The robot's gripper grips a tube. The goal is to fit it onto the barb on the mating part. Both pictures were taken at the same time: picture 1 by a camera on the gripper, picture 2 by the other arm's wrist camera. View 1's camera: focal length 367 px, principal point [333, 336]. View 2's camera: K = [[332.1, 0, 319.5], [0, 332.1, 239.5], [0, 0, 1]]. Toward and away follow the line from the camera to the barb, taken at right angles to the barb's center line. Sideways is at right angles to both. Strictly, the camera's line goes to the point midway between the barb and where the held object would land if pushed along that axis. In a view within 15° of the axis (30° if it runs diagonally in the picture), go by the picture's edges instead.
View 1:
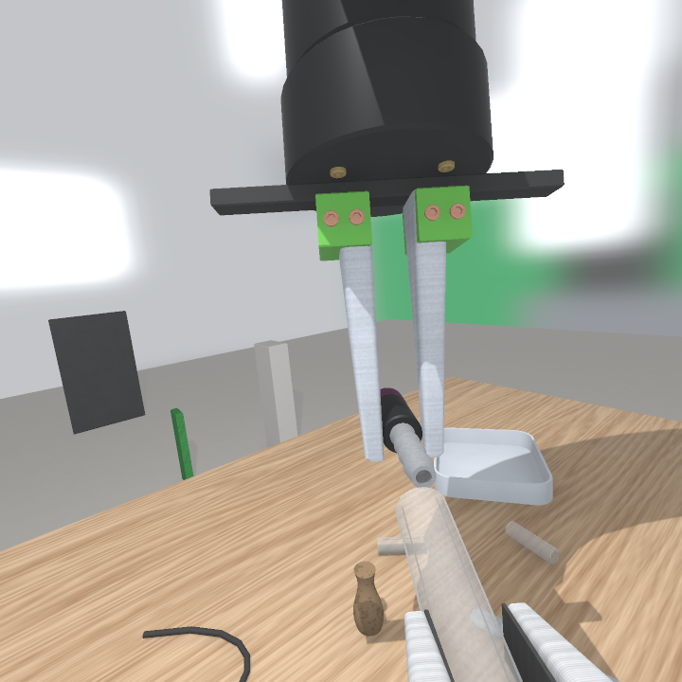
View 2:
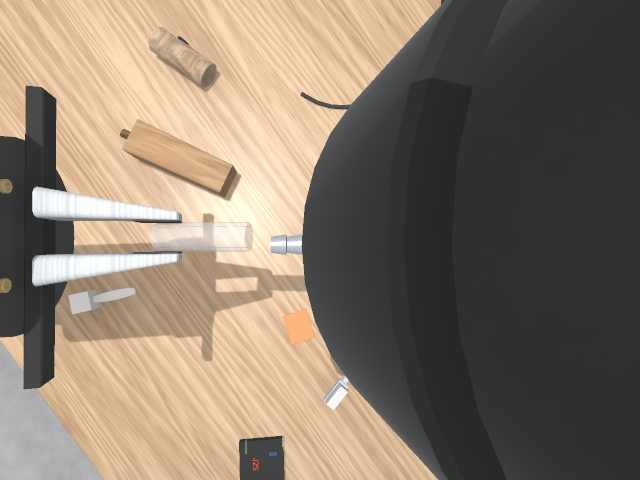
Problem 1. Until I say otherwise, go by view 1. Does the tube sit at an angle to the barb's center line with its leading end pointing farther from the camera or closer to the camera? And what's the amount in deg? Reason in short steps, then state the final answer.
If it were straight, the tube would be seen about 37° from end-on
It's seen about 47° from end-on
Its tail end leans 47 - 37 = 10° farther from the camera, so its leading end points closer to the camera
=> Closer, 10°
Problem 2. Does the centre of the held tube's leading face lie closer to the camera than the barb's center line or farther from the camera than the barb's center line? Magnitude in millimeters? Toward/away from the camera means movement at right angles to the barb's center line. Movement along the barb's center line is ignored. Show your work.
View 1: leading end at [420, 506], barb at [423, 477]
View 2: leading end at [249, 236], barb at [270, 244]
Let g be the gap along the axis, d the offset away from view 1's camera, and s the offset to the right in view 1
s ≈ -4.0 mm
In view 1 it looks 5.5 mm out along the axis: 0.55 g + 0.83 d + 0.03 s = 5.5
In view 2 it looks 9.2 mm out along the axis: 1.0 g - 0.04 d + 0.01 s = 9.2
Solving: g = 9.3 mm, d = 0.6 mm
=> Farther, 0.6 mm
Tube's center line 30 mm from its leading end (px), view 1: [466, 643]
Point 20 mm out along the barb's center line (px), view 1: [448, 527]
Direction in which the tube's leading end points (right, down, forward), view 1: [-0.04, -0.35, 0.94]
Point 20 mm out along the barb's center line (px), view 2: [222, 244]
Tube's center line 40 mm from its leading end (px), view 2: [159, 237]
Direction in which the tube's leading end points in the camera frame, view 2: [1.00, -0.01, -0.09]
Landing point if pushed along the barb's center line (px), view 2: [271, 236]
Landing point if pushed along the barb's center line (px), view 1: [411, 485]
